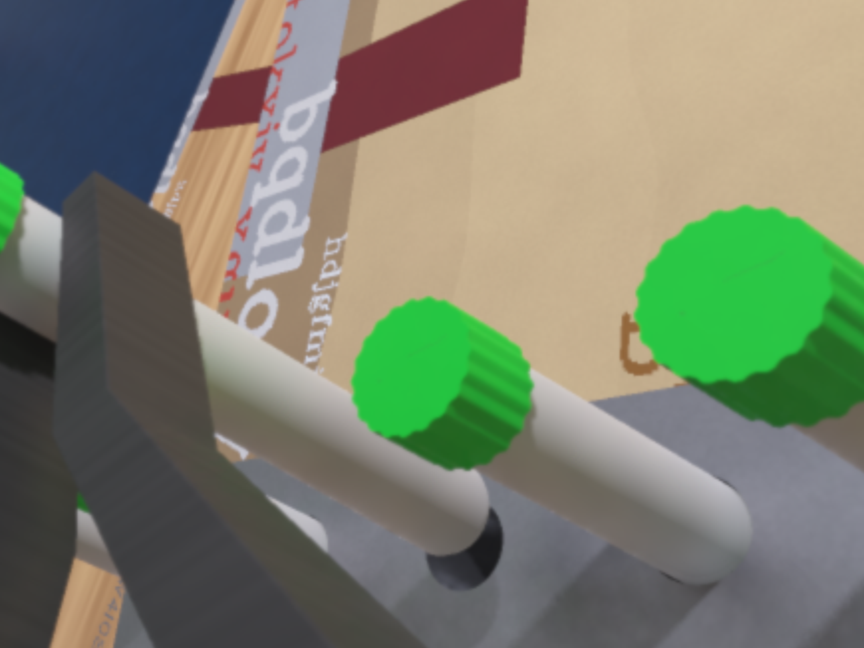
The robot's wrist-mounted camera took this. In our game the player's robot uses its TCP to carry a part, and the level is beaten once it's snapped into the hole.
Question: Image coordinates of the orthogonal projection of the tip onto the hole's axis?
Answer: (402, 512)

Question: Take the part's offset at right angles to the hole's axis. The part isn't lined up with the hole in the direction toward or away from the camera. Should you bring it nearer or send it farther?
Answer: Farther

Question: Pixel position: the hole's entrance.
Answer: (463, 543)

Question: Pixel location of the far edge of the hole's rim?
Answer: (430, 526)

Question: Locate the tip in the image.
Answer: (452, 511)

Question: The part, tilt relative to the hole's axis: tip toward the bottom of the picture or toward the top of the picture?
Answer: Down

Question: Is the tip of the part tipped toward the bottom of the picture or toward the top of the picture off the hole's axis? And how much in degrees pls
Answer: 2° down

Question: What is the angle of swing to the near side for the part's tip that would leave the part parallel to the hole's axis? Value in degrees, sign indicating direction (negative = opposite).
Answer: -1

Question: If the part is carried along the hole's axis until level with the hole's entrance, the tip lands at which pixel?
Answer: (514, 543)
